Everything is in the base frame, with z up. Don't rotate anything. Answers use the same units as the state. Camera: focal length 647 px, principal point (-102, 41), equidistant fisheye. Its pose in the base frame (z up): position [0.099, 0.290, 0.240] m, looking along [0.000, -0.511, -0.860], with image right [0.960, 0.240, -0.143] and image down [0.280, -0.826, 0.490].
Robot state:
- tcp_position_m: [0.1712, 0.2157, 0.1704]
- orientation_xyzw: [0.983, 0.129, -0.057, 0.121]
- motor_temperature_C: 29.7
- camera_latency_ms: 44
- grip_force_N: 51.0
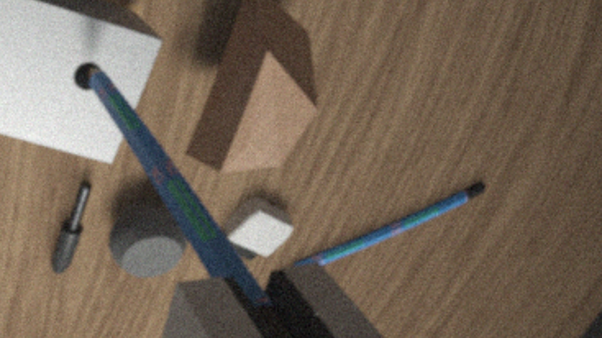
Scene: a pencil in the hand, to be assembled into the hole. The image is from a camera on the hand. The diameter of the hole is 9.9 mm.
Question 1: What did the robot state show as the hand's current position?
[0.1712, 0.2157, 0.1704]

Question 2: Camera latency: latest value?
44 ms

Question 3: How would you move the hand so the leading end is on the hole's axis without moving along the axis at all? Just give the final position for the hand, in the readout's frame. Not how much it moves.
[0.1725, 0.2121, 0.1712]
